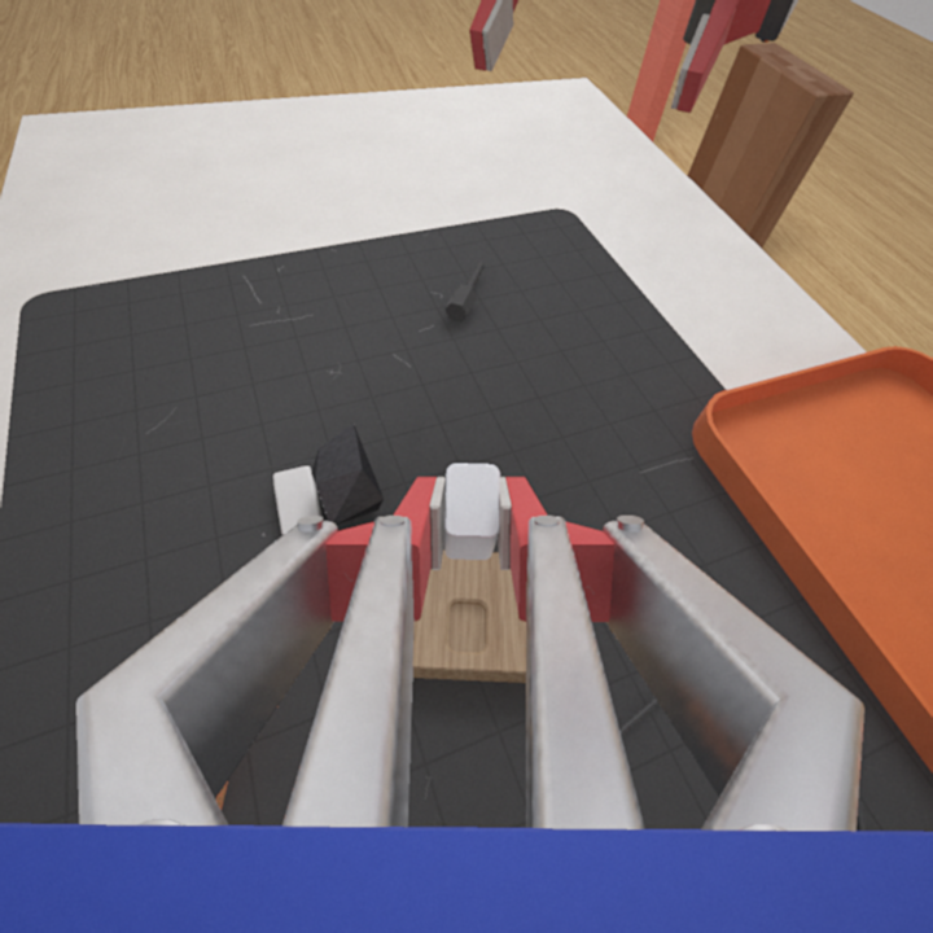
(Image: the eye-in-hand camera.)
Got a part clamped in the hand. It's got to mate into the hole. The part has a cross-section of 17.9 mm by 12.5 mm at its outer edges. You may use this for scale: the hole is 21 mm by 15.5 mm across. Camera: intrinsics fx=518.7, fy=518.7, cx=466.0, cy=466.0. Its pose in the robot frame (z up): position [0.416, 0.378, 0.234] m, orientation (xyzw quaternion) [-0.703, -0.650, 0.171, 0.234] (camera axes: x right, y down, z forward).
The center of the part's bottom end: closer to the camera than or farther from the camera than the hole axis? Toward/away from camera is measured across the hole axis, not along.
Closer
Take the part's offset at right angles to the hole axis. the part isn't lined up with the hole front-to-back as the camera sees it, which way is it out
forward, toward the camera
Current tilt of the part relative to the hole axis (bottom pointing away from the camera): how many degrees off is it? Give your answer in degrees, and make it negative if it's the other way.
10
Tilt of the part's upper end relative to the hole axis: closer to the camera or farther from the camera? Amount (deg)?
10 deg closer
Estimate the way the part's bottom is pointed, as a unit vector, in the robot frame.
[-0.16, 0.04, -0.99]
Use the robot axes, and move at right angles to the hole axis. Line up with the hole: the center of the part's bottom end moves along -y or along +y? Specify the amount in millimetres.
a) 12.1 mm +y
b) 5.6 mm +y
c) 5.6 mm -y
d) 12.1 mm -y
b
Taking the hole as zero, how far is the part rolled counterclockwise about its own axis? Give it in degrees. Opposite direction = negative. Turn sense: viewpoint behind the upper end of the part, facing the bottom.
1
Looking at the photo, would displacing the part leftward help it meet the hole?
No
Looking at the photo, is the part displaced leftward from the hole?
Yes
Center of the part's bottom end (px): [468, 526]
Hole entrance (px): [467, 625]
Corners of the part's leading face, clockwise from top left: [446, 495], [492, 496], [492, 560], [444, 559]
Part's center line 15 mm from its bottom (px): [471, 508]
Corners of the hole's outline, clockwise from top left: [450, 600], [486, 601], [485, 652], [447, 650]
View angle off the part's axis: 17 deg
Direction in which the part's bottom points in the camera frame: [-0.04, 0.41, 0.91]
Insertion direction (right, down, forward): [-0.06, 0.55, 0.83]
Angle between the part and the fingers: 38 deg
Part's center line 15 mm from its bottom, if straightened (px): [473, 499]
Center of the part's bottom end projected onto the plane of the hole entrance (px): [454, 627]
